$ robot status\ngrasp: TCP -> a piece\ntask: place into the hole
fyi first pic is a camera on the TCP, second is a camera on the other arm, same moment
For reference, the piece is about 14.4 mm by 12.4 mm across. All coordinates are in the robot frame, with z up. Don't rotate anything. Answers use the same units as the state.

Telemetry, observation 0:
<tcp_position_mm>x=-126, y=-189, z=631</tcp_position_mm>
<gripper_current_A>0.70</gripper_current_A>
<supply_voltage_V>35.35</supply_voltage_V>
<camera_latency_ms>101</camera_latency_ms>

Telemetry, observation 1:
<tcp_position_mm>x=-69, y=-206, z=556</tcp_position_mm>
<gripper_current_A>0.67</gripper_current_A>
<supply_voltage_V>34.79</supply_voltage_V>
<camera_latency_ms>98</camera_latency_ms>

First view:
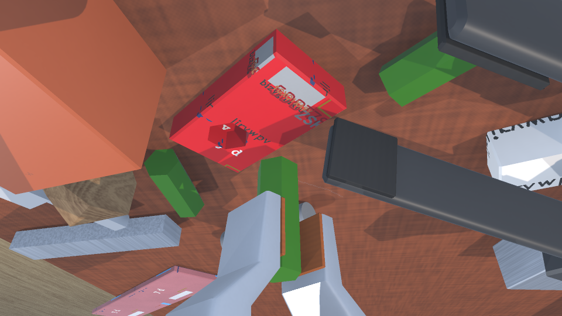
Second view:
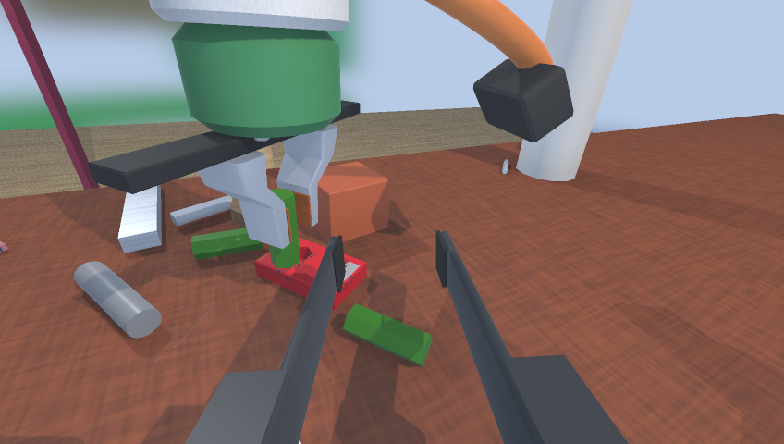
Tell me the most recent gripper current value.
0.67 A

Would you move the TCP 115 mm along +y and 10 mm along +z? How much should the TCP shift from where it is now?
x=0, y=115, z=10

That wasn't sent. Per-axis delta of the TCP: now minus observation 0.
x=57, y=-17, z=-75
